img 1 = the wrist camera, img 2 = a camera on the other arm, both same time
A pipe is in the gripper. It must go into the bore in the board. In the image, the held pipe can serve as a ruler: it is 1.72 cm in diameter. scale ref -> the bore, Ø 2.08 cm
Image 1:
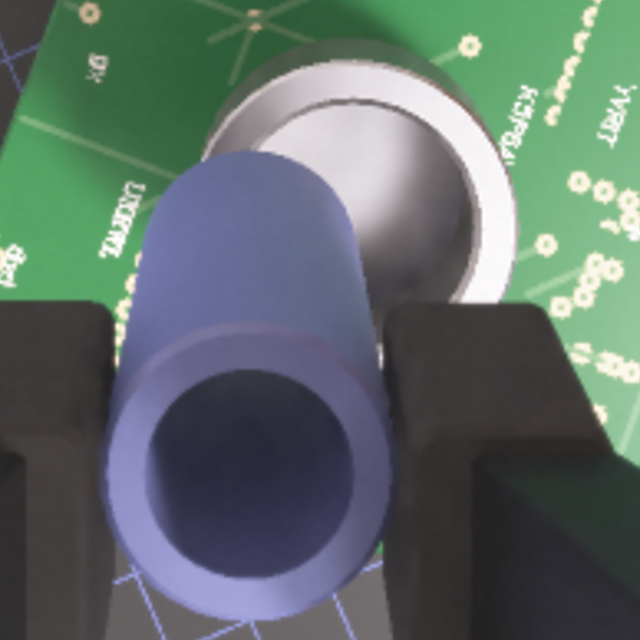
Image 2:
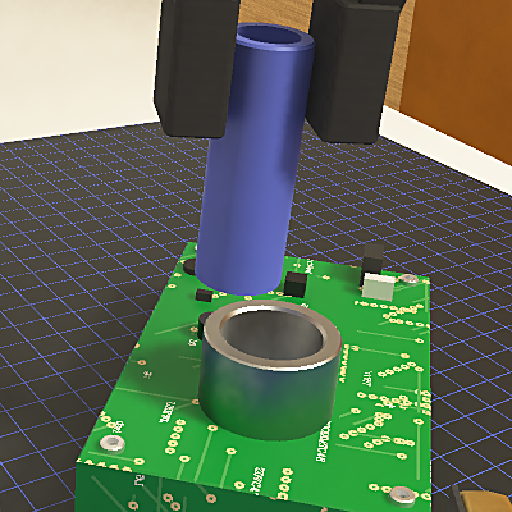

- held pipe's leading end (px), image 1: [249, 258]
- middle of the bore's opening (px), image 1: [352, 227]
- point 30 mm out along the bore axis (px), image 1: [361, 314]
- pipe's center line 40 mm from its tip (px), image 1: [249, 422]
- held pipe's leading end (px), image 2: [237, 274]
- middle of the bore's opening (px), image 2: [273, 331]
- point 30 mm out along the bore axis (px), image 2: [287, 196]
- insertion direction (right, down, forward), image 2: [-0.07, 0.92, 0.38]
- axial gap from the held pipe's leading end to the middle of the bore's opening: 13.1 mm
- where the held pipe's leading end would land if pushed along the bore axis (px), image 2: [232, 332]
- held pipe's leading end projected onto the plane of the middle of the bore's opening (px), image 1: [254, 224]
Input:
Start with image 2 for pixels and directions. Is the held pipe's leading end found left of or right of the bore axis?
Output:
left
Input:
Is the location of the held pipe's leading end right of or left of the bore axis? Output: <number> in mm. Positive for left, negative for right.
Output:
+8.2
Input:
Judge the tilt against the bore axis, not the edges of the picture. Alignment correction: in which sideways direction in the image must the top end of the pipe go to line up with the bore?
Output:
Left
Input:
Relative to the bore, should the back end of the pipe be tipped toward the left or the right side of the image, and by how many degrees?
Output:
Toward the left side, 2 degrees
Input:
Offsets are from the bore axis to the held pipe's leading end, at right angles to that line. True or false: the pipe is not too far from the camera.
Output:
True
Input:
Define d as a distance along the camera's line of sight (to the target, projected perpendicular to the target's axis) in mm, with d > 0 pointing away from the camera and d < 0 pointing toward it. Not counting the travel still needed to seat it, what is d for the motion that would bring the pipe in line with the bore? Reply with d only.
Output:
1.9
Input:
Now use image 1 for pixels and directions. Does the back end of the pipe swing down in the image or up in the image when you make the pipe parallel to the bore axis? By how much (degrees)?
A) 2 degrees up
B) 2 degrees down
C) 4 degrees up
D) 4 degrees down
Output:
A
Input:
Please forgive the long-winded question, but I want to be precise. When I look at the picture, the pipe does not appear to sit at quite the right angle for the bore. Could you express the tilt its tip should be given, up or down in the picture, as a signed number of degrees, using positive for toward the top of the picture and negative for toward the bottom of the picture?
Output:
-2°
